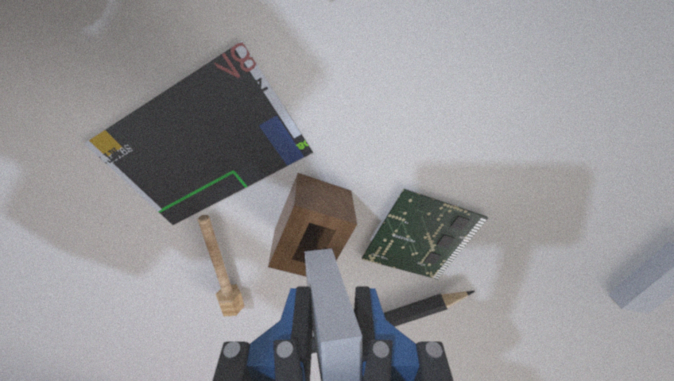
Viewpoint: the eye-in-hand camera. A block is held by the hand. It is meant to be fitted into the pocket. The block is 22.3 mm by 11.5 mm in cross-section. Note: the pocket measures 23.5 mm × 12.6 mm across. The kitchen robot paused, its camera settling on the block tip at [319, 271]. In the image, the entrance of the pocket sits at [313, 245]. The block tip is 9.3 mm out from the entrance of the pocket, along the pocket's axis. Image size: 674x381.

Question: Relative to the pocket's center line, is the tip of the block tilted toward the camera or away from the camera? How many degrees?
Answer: 14° away

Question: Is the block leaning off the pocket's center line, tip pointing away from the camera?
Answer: Yes

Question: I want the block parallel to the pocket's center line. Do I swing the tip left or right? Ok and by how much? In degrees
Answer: 7° right

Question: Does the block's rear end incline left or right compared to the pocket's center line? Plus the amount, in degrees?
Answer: 7° right

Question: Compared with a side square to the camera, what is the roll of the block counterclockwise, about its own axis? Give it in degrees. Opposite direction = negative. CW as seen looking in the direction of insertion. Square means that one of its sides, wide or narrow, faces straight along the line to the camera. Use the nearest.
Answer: -9

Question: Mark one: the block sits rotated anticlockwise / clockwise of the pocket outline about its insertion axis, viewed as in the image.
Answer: anticlockwise

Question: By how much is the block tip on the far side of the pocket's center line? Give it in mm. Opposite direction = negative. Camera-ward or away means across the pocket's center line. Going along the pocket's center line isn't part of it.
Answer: +7

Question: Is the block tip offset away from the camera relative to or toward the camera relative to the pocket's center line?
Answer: Away

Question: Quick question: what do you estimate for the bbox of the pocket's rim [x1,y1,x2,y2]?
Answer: [291, 222, 336, 266]

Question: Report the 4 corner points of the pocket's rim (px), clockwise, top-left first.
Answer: [309, 222], [336, 230], [317, 266], [291, 259]

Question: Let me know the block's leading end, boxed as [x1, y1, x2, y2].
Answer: [307, 249, 330, 292]

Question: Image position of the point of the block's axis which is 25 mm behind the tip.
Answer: [328, 310]

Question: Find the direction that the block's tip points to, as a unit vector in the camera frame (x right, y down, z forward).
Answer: [-0.17, -0.31, 0.93]

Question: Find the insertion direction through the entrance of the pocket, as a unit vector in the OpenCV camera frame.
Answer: [-0.04, -0.54, 0.84]

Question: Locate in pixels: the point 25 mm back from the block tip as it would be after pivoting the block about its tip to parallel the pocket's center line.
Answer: [319, 322]

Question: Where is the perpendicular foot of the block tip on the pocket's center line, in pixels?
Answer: [313, 260]

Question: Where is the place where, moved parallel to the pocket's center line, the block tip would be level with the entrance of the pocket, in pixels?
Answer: [319, 256]
